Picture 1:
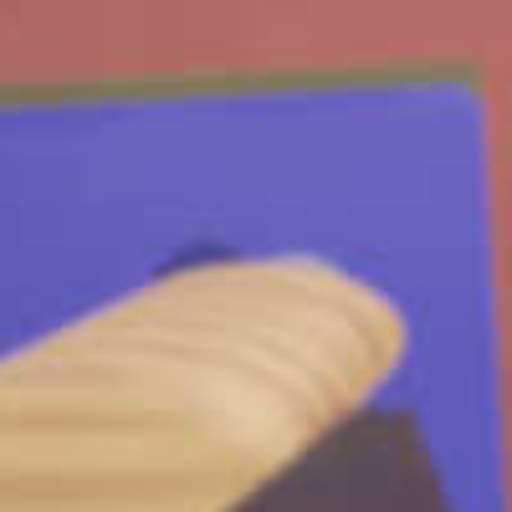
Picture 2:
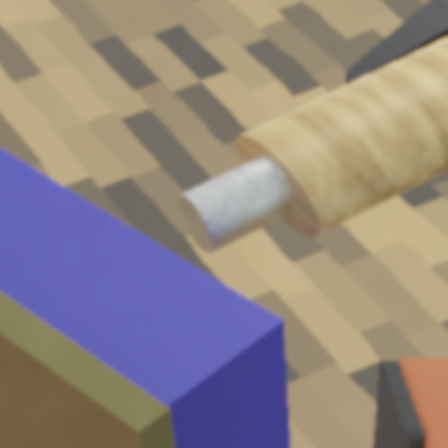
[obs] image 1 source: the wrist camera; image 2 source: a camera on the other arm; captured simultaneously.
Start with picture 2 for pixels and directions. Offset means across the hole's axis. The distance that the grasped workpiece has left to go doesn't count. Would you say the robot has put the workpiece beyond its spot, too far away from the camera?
Yes
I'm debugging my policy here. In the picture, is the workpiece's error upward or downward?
Upward
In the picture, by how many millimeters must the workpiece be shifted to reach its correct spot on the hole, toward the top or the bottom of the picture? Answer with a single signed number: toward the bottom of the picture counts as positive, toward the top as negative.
+8.8 mm
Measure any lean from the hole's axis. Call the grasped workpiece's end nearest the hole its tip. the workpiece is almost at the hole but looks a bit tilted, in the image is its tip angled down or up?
its tip is angled up.
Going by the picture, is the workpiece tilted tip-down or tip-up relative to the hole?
tip-up
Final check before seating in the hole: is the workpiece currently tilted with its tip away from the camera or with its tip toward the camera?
It is tilted with its tip 12° away from the camera.
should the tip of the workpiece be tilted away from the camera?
no
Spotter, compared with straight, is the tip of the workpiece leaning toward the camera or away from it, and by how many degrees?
Away from the camera, 12°
